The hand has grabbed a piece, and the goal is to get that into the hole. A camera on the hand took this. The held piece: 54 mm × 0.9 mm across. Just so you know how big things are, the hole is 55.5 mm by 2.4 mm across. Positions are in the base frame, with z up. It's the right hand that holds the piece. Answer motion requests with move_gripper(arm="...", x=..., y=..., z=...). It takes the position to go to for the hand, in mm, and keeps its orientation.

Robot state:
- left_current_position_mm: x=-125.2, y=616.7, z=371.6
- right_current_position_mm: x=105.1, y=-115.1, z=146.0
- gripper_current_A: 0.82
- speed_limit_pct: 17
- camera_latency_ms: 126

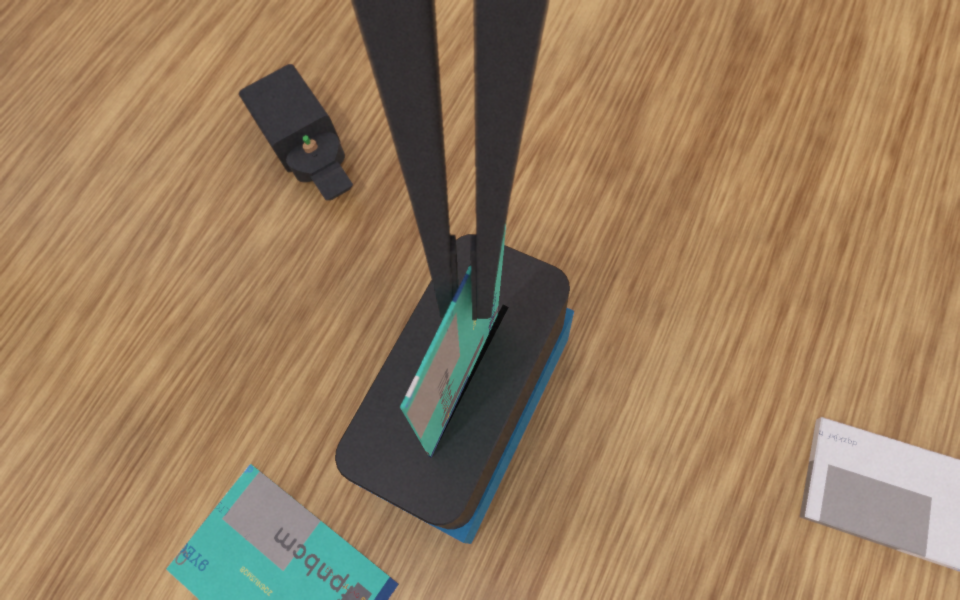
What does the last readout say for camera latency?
126 ms
